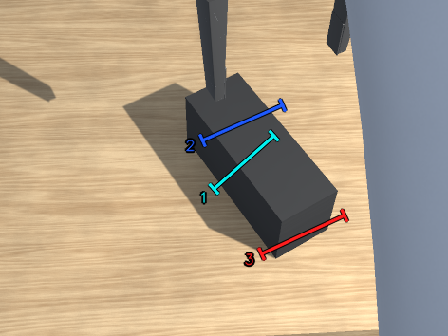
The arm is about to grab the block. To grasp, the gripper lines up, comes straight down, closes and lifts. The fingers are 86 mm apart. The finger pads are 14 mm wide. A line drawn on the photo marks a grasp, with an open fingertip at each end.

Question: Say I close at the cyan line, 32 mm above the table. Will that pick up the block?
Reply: Yes.
